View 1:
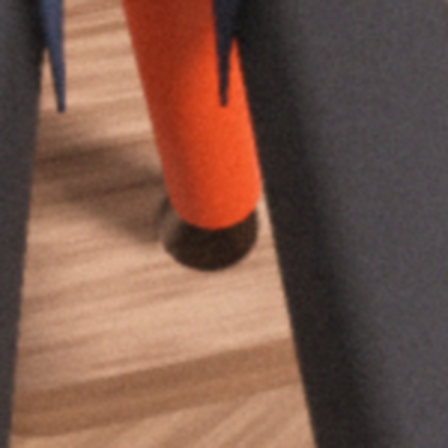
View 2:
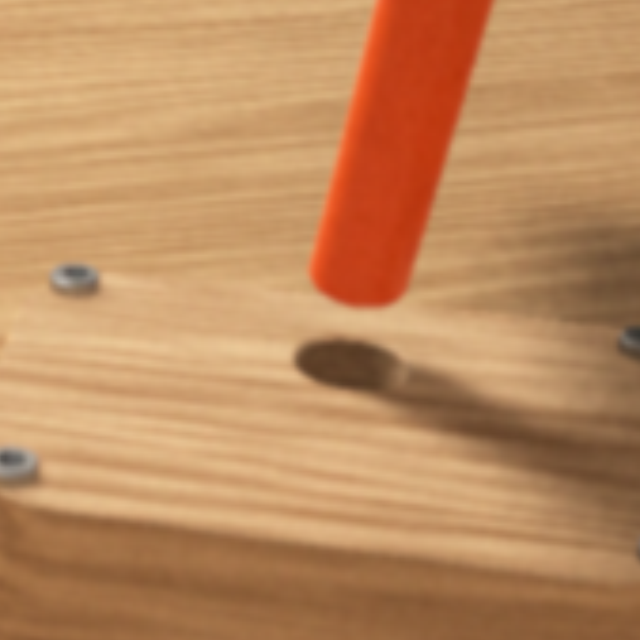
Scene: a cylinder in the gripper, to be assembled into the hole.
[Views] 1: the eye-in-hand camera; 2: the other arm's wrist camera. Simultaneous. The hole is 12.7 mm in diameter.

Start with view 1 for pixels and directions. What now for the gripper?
Tilt the cylinder's tail end 9° right and 13° toward the camera, pivoting on its bottom. Move the cylinder 1 mm toward the camera. Then push it straight in.
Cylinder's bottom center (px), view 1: x=214, y=189
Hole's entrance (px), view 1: x=207, y=223
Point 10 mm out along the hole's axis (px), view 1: x=209, y=196
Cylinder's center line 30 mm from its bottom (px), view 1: x=182, y=31
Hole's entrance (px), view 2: x=352, y=362
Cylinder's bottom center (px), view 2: x=358, y=275
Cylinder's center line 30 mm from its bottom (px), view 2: x=423, y=40
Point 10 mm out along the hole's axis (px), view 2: x=365, y=280
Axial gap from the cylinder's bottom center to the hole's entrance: 11 mm
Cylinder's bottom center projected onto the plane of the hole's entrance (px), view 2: x=344, y=363
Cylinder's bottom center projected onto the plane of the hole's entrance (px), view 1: x=212, y=218
